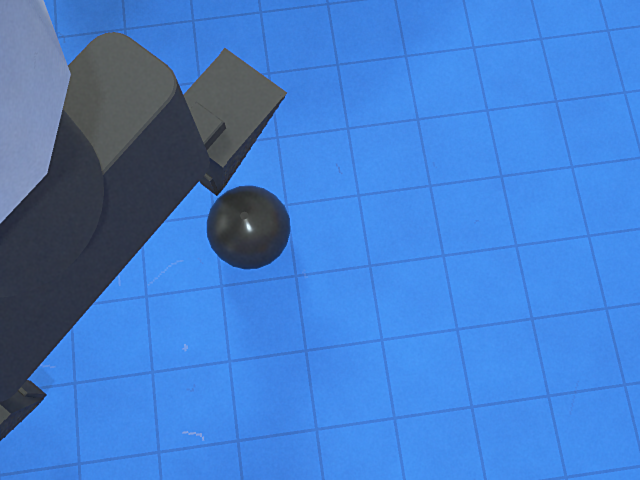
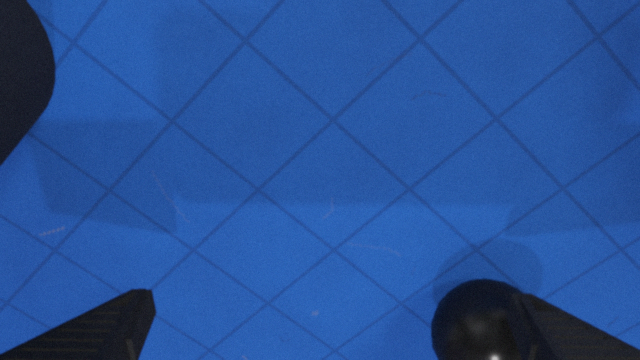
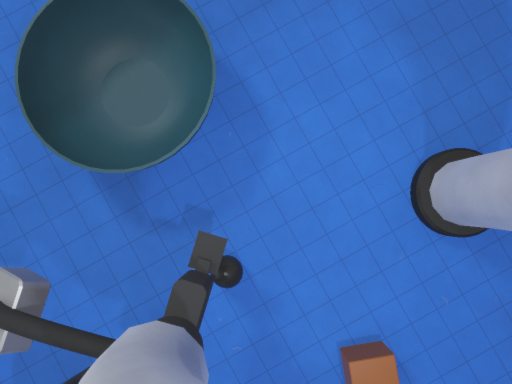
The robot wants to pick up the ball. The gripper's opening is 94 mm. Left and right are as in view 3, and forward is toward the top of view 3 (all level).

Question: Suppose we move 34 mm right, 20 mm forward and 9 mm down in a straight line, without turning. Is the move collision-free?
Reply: No
